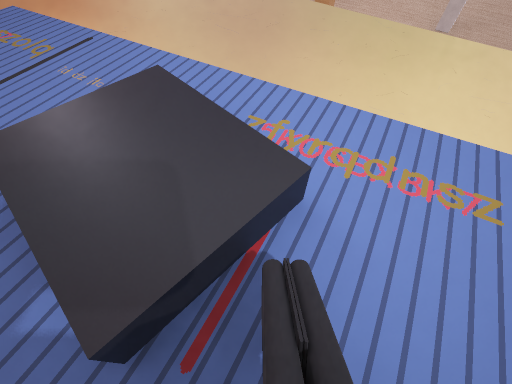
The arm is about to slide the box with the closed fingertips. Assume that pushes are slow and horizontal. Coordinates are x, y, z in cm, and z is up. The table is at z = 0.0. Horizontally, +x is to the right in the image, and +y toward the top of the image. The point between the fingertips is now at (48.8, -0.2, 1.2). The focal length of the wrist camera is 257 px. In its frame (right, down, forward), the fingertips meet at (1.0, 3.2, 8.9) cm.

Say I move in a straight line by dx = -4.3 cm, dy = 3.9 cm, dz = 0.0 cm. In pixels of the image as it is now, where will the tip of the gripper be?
(178, 193)

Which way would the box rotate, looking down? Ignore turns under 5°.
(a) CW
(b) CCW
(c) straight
c
